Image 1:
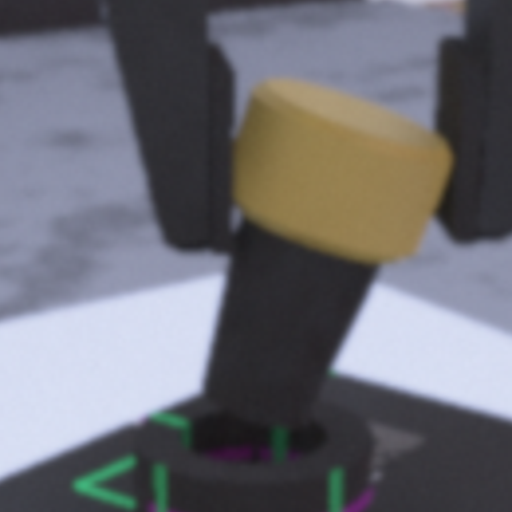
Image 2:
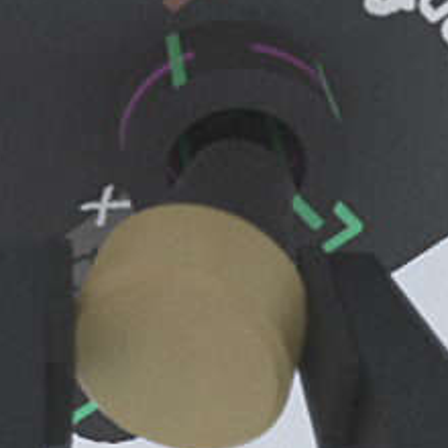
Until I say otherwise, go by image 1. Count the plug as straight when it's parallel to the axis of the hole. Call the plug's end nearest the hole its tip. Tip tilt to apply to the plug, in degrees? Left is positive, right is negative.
-18°

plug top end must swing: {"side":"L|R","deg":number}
{"side":"L","deg":18}

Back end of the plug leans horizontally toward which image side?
Right

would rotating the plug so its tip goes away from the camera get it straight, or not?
yes

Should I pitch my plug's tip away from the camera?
Yes.

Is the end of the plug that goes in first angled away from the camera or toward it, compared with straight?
toward
